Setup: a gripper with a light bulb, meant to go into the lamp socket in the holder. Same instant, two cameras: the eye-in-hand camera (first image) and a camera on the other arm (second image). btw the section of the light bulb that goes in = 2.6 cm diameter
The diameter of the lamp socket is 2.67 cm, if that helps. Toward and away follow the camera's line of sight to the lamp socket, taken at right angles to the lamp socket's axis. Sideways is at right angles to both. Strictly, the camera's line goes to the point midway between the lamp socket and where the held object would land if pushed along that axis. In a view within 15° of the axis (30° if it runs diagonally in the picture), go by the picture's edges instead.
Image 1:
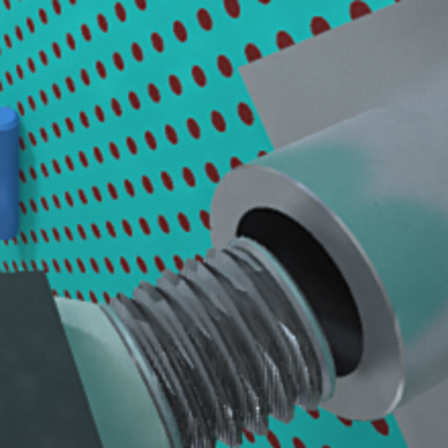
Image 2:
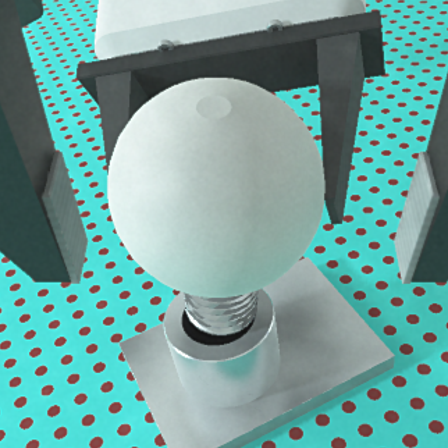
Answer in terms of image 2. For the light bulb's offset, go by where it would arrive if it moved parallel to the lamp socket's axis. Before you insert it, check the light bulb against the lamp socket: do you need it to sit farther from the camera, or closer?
Closer

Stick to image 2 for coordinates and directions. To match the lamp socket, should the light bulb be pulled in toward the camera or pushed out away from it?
Pulled in

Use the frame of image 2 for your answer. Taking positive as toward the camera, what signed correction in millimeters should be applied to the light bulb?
+1.3 mm

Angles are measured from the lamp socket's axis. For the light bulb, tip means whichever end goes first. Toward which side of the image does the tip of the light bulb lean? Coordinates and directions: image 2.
Left

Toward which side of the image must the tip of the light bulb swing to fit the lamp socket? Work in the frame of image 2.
Right

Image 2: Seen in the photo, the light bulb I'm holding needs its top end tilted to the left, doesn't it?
Yes

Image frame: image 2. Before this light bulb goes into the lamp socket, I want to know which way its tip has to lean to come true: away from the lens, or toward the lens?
Toward the lens

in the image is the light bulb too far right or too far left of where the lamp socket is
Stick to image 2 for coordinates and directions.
too far right

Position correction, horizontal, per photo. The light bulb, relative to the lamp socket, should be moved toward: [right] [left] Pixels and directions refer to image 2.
Left

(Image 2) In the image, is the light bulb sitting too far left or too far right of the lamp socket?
Right
